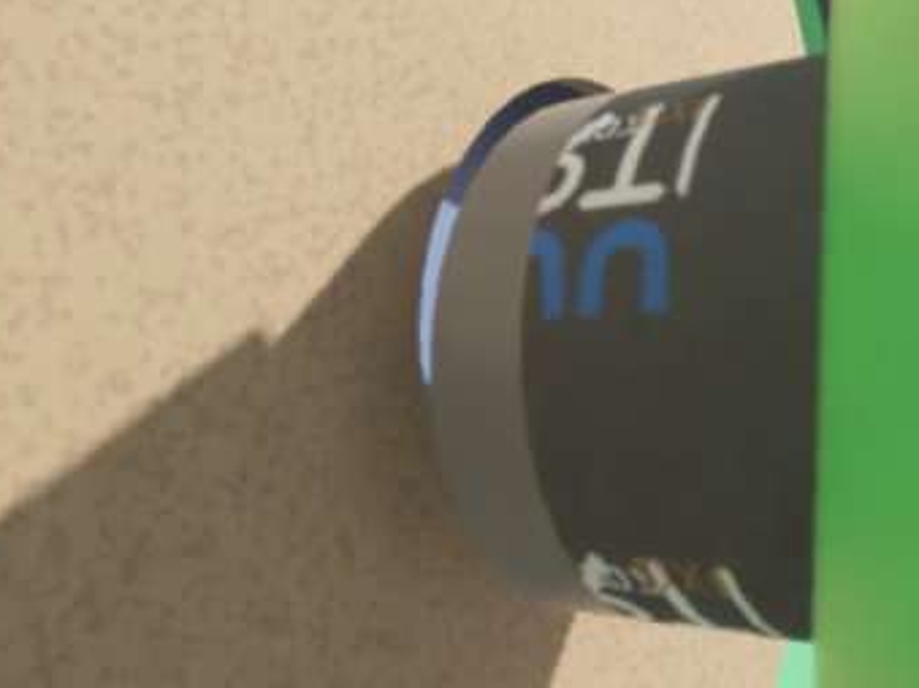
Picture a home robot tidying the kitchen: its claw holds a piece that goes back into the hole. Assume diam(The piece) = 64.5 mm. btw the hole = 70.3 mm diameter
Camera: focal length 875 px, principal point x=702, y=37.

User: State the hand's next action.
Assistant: Swing the piece's back end 3 degrees toward the bottom of the picture, pivoting on its leading end. Shift the piece 5.1 mm toward the top of the picture and 12.6 mm to the far side. Then push it straight in.
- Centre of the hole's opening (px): x=590, y=297
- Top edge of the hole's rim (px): x=599, y=82
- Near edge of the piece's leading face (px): x=430, y=337
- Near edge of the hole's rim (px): x=422, y=292
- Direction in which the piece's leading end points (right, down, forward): [-0.87, 0.19, 0.45]
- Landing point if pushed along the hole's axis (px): x=536, y=332
